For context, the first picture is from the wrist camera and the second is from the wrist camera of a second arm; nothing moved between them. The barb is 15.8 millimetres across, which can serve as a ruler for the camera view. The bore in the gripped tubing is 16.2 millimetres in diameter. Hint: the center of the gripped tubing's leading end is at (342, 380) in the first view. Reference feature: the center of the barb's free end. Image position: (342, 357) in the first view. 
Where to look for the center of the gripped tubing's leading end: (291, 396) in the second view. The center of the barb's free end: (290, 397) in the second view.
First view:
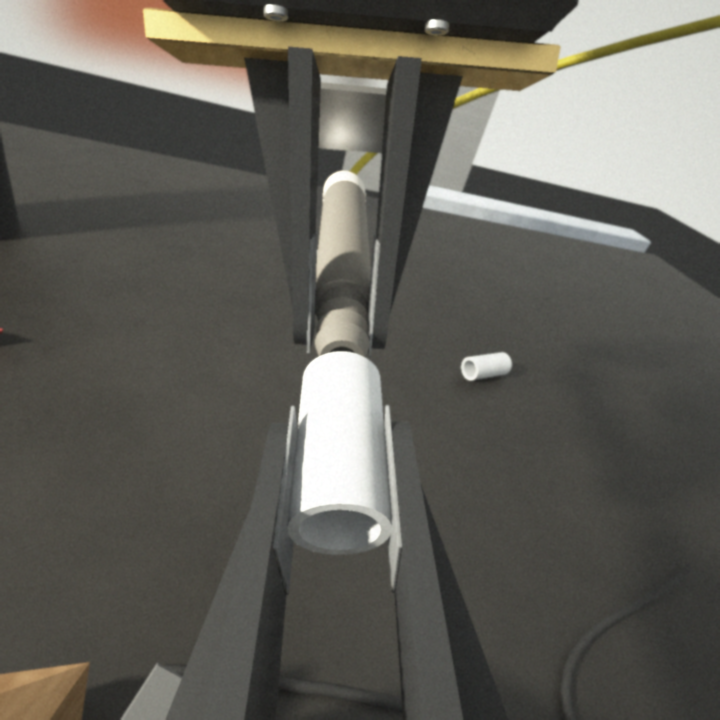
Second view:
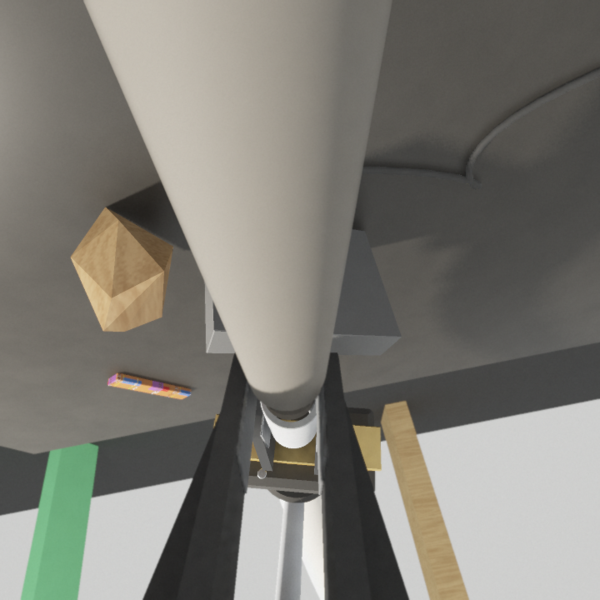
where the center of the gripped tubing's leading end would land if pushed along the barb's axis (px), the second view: (290, 391)
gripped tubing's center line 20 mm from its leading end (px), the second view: (292, 410)
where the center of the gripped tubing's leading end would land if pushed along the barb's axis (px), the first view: (342, 362)
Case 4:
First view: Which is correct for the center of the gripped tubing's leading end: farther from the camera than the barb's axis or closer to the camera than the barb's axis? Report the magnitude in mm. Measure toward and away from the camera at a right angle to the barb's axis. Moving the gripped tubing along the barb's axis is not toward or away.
2 mm farther
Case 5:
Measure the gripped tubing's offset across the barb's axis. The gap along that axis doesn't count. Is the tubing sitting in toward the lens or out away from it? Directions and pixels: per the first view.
out
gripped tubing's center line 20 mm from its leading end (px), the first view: (341, 438)
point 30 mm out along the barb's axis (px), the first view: (340, 443)
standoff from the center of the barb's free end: 7 mm
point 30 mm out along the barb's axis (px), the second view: (292, 418)
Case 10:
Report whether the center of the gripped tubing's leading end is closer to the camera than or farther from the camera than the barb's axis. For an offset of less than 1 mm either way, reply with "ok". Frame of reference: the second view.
farther
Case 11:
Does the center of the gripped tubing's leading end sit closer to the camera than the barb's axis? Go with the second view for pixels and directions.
no
